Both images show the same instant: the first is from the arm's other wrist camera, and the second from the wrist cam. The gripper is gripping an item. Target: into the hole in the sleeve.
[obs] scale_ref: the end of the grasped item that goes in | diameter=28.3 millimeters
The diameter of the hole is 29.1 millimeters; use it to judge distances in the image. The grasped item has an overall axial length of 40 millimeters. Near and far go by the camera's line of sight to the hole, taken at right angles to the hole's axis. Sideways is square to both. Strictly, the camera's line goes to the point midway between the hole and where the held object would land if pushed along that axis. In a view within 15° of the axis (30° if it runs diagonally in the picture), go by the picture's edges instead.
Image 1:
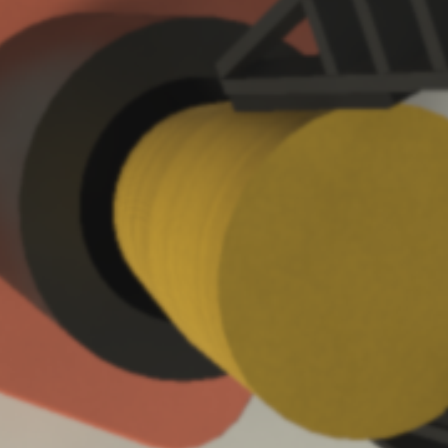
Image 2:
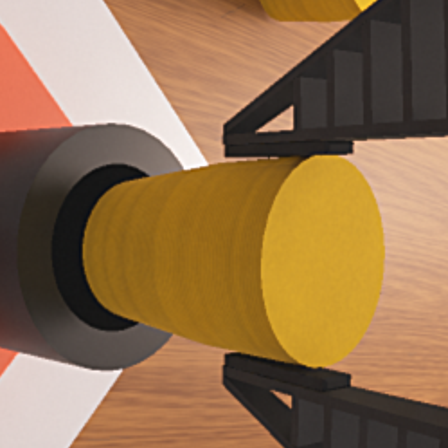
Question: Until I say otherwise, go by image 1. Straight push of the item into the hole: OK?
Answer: Yes. It's lined up and straight, so push it straight in.
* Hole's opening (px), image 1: [199, 201]
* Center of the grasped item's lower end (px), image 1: [211, 206]
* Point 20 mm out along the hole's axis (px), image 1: [267, 227]
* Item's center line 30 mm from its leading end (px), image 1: [327, 253]
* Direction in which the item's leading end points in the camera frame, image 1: [-0.35, -0.11, 0.93]
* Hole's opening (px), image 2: [118, 247]
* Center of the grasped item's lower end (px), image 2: [135, 249]
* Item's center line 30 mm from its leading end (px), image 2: [274, 257]
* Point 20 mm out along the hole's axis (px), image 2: [202, 254]
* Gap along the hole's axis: 4.3 mm
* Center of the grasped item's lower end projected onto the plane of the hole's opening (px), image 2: [118, 247]
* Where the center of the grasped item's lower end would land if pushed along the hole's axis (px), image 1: [198, 201]
